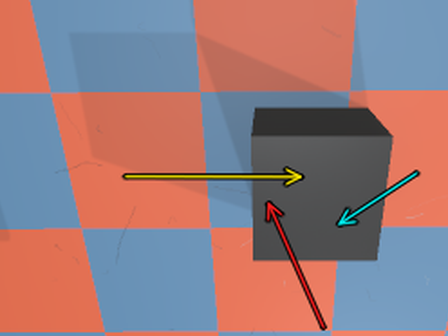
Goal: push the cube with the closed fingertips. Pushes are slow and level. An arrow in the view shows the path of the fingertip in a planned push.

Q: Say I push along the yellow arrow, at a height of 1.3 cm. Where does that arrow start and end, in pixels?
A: From [125, 176] to [300, 176]

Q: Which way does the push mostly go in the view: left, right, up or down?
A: right

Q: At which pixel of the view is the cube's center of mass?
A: [313, 180]

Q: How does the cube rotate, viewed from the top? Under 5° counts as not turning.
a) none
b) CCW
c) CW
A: a
